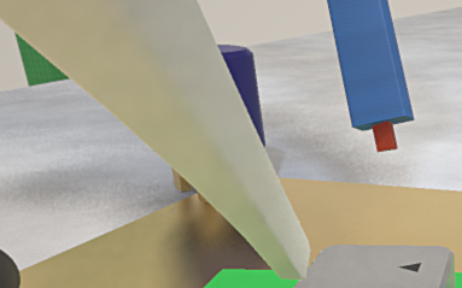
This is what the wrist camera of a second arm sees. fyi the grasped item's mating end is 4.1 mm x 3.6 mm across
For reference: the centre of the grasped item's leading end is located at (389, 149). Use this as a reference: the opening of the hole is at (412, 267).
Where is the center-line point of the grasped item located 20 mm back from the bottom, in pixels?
(366, 41)
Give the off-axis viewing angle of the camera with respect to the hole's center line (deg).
68°
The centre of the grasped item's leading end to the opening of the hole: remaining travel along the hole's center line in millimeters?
23.6 mm
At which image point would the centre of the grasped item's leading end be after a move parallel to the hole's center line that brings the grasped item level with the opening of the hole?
(397, 266)
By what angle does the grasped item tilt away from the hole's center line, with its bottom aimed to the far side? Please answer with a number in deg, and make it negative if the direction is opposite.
-19
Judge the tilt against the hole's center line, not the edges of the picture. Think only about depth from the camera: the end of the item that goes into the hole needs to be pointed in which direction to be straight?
Away from the camera
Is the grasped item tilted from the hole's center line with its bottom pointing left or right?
right
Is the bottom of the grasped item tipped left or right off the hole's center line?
right
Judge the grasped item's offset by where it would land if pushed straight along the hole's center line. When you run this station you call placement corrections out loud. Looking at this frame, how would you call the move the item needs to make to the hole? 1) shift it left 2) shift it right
2
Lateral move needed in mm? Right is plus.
2.9 mm
